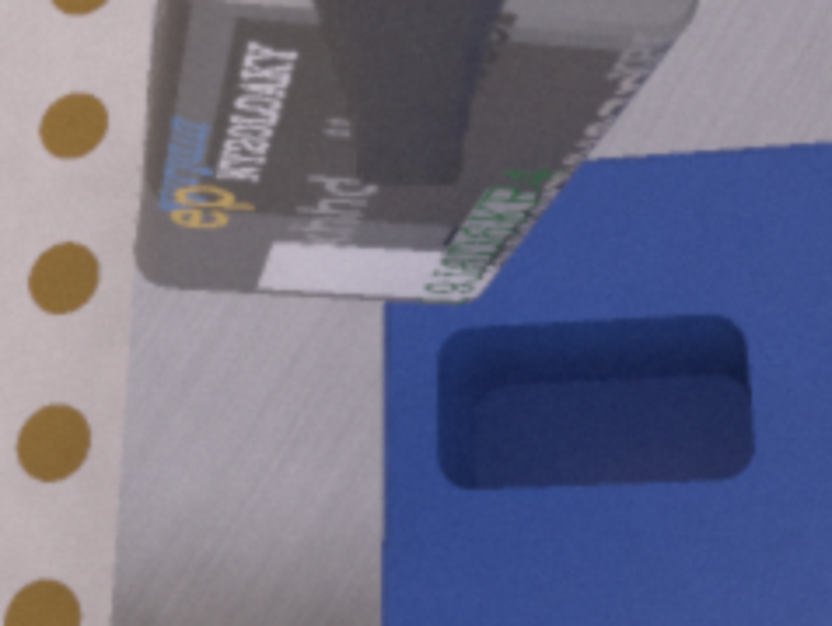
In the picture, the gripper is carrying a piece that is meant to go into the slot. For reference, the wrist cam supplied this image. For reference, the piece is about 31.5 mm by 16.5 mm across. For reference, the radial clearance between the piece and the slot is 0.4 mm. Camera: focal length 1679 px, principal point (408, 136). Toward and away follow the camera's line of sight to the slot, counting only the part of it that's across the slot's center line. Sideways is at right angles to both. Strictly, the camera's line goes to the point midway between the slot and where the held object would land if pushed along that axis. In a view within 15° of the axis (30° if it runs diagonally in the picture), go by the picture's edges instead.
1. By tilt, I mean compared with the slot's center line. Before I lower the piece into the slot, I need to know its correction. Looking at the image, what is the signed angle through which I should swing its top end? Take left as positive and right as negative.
20°
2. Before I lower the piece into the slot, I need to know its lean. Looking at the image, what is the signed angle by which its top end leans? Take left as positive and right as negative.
-20°
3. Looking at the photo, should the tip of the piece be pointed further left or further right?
It should be pointed further right.
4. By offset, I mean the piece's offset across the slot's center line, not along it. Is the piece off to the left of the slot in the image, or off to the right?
It's off to the left.
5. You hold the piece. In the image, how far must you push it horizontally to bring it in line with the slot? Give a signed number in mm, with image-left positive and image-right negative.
-13.4 mm
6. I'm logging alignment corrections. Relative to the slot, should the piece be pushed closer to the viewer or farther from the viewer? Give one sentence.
It should be pushed closer to the viewer.
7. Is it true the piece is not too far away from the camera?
No
